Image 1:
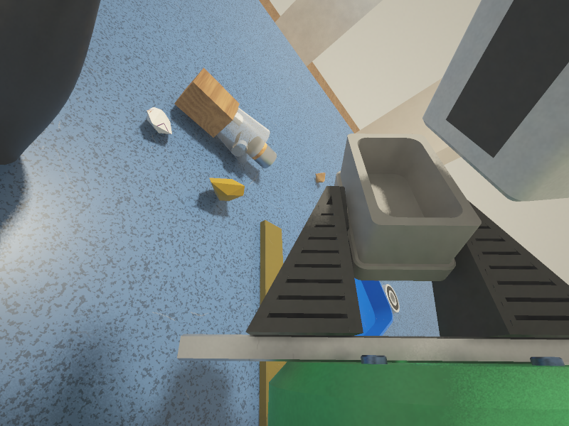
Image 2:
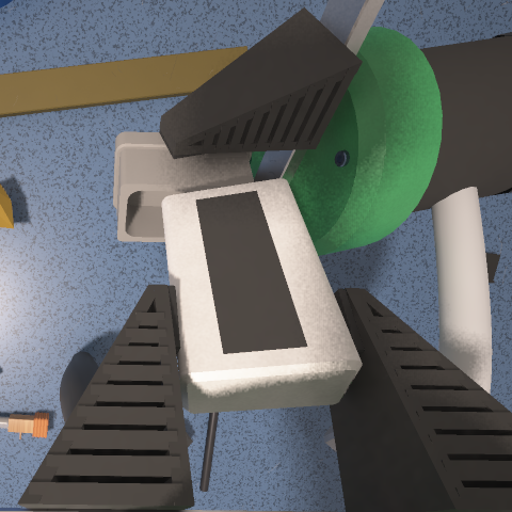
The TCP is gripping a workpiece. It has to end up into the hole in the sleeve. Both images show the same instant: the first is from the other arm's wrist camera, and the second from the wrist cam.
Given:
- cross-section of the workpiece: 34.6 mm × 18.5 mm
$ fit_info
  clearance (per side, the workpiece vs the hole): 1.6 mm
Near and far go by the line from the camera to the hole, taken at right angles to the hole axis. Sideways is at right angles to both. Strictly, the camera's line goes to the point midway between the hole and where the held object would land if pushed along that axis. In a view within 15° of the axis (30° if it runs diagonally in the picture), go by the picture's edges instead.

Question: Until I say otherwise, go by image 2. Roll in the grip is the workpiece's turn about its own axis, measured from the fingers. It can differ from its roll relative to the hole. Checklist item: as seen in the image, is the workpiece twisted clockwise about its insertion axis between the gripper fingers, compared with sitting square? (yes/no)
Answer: No
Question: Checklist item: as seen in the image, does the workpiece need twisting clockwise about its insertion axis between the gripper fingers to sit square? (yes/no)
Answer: Yes
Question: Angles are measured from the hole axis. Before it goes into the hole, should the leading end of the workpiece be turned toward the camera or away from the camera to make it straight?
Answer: toward
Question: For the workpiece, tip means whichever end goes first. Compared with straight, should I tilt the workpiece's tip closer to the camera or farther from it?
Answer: Closer to the camera.
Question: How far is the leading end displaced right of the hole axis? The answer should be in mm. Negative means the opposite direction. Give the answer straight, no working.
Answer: 12
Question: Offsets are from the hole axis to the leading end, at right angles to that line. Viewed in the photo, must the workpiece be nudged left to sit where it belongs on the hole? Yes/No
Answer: Yes
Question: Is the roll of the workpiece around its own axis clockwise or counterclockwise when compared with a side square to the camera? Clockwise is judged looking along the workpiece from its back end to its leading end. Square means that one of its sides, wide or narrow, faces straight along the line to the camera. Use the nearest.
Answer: clockwise
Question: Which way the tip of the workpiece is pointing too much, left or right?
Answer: It points too much to the left.
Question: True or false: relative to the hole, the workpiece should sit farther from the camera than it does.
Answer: True
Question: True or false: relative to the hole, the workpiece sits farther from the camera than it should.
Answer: False
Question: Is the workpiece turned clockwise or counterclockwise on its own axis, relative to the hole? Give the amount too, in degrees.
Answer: counterclockwise, 13°
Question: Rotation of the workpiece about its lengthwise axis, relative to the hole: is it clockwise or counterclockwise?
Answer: counterclockwise
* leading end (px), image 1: (486,155)
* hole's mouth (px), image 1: (402,171)
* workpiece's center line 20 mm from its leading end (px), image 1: (553,66)
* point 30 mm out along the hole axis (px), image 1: (446,59)
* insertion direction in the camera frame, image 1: [0.00, 0.70, 0.72]
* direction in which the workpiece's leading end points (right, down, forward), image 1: [-0.11, 0.69, 0.71]
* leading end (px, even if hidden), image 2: (222,210)
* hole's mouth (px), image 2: (181,216)
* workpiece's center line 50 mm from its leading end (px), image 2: (256,355)
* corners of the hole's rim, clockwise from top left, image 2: (128,190), (247,193), (228,238), (124,236)
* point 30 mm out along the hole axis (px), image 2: (189,289)
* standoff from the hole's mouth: 11 mm
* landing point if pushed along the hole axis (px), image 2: (217,183)
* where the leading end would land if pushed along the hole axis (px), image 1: (464,190)
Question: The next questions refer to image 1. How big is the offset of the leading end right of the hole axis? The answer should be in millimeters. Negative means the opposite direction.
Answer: 17
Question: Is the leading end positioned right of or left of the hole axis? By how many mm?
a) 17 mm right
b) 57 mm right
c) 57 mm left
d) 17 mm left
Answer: a
